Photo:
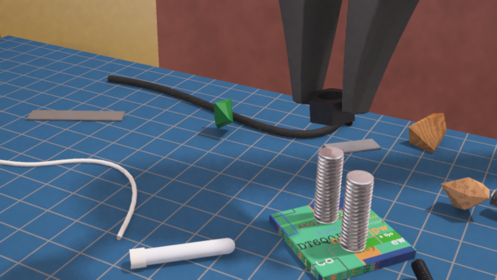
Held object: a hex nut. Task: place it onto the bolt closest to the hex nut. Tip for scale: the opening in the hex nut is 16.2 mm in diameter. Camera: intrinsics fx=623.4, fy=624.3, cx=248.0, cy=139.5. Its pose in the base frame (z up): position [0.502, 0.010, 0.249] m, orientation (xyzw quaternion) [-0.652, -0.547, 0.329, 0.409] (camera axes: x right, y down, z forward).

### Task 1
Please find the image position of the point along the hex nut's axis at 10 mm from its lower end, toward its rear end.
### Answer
(331,101)
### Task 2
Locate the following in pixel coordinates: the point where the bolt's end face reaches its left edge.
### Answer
(319,151)
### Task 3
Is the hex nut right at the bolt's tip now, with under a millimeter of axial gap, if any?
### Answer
No
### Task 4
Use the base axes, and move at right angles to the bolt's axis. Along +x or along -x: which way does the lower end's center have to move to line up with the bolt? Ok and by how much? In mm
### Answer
+x, 1 mm
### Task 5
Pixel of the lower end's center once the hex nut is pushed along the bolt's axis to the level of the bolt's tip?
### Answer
(329,151)
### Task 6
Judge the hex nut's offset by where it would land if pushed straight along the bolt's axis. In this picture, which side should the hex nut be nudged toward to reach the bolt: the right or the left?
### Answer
It should be nudged toward the right.
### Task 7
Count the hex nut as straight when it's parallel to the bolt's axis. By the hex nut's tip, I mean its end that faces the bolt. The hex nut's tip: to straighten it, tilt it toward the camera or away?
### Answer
Away, by 4°.
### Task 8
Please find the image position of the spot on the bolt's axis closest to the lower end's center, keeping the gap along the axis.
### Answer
(334,117)
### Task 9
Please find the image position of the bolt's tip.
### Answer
(331,152)
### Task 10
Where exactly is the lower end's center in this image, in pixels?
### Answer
(332,117)
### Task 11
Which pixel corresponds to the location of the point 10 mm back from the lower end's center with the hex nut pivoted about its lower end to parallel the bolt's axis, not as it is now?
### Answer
(333,101)
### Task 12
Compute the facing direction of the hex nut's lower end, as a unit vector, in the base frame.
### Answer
[0.09, 0.08, -0.99]
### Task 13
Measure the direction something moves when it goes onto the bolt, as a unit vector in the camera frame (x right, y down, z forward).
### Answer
[-0.02, 0.89, 0.45]
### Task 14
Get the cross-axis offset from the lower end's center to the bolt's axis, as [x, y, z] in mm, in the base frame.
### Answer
[0.6, 1.1, 0.0]
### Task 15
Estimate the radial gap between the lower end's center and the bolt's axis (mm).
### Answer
1 mm
